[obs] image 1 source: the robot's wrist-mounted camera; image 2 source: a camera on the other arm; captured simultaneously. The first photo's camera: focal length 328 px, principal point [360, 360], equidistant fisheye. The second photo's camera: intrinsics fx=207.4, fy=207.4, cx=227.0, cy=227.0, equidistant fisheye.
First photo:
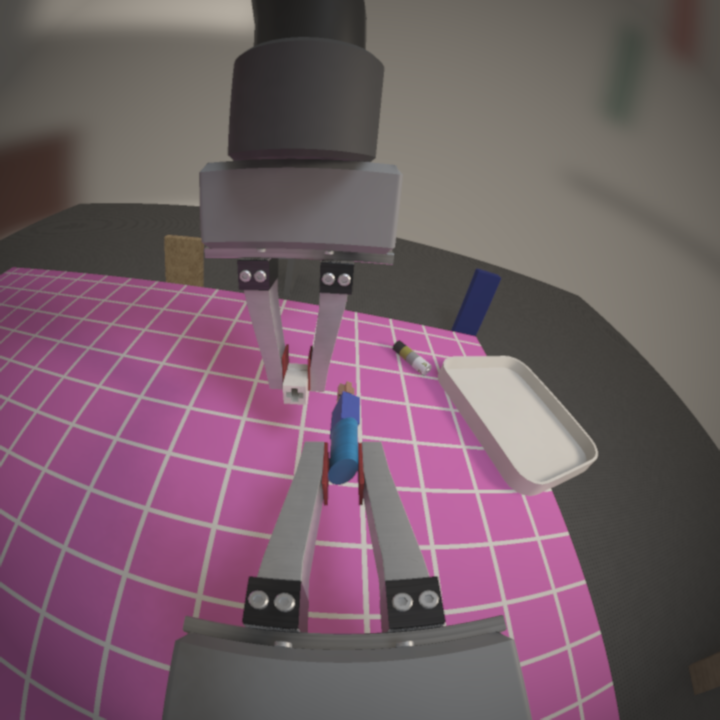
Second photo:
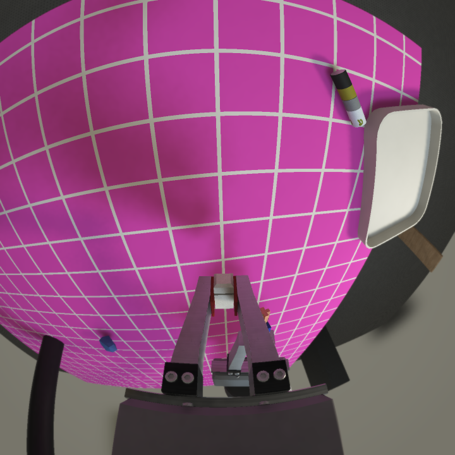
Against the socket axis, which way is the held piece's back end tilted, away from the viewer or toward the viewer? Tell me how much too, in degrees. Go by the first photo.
away, 1°
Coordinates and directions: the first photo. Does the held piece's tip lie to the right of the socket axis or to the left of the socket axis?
right
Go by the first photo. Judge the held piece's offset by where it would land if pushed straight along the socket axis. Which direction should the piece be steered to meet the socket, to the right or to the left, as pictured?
It should be steered to the left.
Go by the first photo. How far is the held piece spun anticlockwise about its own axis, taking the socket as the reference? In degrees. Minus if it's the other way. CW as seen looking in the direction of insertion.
-19
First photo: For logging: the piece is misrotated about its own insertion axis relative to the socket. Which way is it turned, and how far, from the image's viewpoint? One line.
clockwise 19 degrees
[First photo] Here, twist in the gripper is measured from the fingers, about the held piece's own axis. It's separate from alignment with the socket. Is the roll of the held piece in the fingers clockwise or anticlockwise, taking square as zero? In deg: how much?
clockwise, 23°
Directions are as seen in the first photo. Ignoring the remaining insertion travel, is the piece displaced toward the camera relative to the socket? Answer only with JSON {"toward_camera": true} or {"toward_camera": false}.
{"toward_camera": true}
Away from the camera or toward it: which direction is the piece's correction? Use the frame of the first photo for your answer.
Away from the camera.
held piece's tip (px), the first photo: [346, 387]
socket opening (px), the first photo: [294, 395]
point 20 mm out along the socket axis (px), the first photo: [289, 417]
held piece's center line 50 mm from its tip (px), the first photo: [343, 453]
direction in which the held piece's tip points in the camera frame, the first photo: [-0.01, -0.54, 0.84]
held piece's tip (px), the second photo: [264, 311]
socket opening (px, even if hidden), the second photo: [224, 301]
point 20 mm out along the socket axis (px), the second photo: [224, 315]
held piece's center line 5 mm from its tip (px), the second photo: [263, 315]
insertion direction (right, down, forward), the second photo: [-0.01, -0.85, -0.52]
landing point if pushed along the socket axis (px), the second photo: [264, 309]
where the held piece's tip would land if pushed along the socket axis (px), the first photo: [346, 384]
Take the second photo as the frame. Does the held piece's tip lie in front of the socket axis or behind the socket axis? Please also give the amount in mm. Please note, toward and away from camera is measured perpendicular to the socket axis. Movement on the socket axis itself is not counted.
in front, 5.4 mm
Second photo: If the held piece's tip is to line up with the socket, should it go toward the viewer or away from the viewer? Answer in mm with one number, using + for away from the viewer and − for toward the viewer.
5.4
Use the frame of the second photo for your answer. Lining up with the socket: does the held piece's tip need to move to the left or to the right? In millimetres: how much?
left, 31.6 mm
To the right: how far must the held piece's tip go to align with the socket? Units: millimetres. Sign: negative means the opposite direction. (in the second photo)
-31.6
